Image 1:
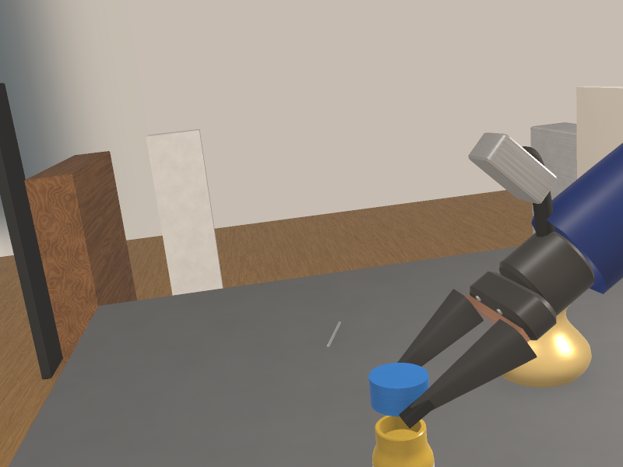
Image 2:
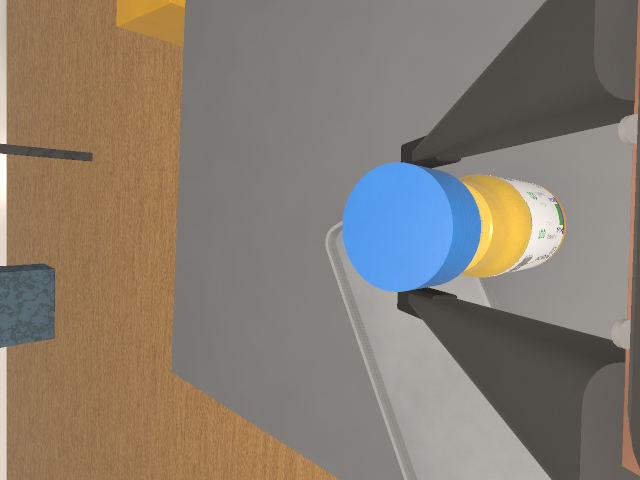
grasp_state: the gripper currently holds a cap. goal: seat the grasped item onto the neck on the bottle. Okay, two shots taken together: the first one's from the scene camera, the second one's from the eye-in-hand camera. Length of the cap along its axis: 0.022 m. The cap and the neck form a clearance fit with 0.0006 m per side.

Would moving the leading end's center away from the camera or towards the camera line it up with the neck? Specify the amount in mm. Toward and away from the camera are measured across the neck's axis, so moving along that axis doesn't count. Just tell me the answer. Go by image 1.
0 mm
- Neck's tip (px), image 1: x=400, y=425
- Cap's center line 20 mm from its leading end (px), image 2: x=396, y=227
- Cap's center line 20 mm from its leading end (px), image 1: x=398, y=377
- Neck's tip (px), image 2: x=446, y=227
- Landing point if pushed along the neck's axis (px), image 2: x=449, y=227
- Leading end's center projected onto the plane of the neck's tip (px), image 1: x=401, y=425
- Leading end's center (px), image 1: x=399, y=402
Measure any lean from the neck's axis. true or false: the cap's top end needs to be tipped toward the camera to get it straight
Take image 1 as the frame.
true
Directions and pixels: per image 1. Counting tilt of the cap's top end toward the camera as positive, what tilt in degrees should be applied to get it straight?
1.9°
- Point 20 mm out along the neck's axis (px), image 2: x=420, y=227
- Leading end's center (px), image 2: x=424, y=227
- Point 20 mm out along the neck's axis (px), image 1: x=398, y=402
